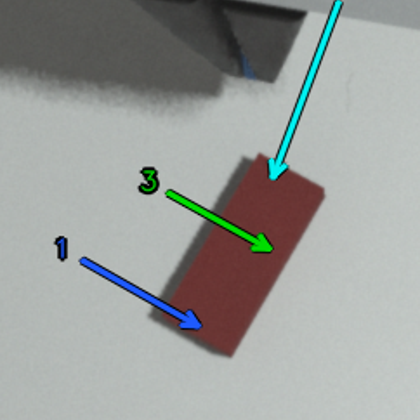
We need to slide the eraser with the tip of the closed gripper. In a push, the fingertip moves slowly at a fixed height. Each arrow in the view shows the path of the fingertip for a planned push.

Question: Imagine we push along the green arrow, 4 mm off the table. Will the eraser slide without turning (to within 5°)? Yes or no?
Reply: No
